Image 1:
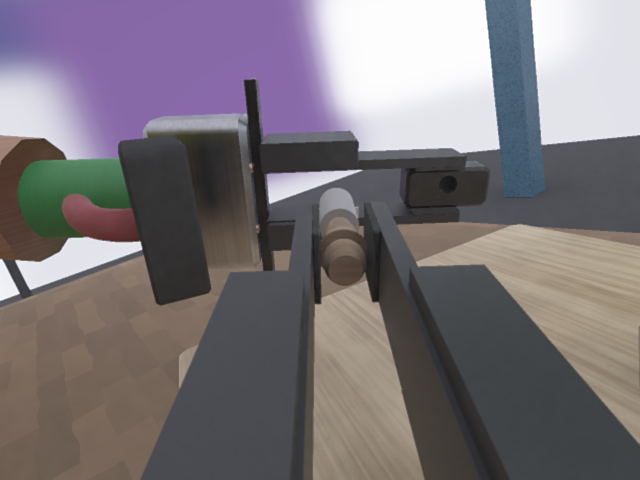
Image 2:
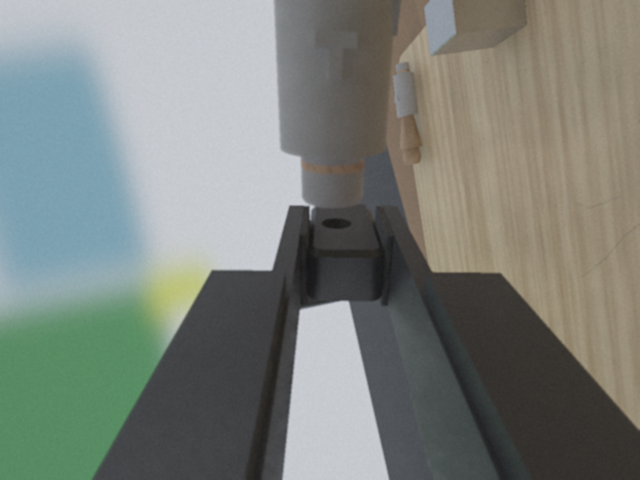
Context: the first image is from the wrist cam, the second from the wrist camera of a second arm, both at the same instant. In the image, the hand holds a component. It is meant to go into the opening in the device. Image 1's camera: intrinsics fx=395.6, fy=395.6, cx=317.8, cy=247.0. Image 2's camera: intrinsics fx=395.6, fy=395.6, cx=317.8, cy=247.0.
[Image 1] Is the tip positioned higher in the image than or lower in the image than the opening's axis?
Higher
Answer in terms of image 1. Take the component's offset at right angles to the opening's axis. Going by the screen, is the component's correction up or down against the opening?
The correction is down on the screen.
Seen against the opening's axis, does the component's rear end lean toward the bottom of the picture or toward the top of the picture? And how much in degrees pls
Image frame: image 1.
0°
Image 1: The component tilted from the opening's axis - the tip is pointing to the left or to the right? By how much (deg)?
1° right
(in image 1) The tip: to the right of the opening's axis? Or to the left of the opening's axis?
Left
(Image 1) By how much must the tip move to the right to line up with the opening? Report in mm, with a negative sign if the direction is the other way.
63.5
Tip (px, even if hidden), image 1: (335, 199)
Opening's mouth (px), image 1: (448, 184)
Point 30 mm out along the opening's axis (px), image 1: (468, 201)
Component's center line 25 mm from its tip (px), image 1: (338, 216)
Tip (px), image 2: (332, 198)
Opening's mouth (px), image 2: (336, 223)
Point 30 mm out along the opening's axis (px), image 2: (338, 129)
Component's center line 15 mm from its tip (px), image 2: (333, 96)
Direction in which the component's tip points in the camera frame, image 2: [0.00, 0.91, 0.43]
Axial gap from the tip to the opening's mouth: 27.8 mm
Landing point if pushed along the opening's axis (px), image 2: (329, 343)
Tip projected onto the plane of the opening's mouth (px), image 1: (332, 183)
